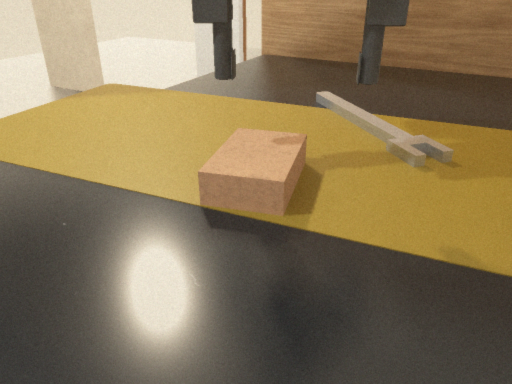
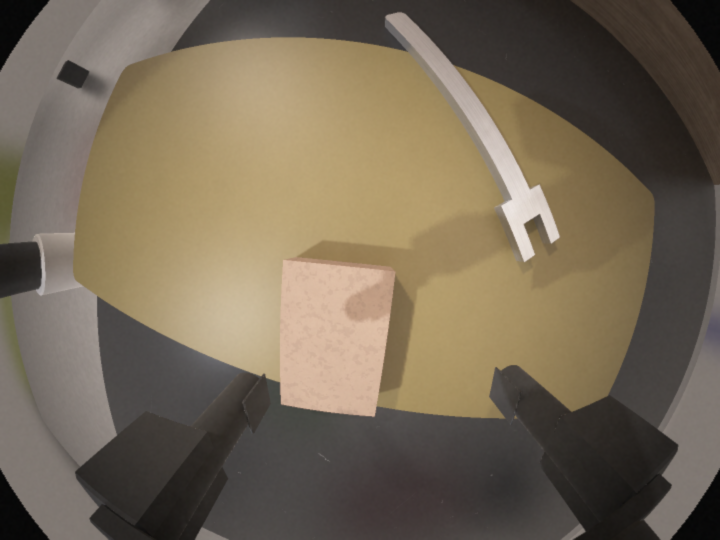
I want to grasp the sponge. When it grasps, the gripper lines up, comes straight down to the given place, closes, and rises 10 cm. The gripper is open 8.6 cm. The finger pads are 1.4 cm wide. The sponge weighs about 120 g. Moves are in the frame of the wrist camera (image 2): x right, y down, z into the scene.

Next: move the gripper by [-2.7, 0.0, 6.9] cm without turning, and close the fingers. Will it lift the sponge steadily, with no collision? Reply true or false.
true

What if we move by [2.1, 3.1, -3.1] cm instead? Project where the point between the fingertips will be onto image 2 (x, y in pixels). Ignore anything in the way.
[450, 505]

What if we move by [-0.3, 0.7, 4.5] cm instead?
[369, 365]
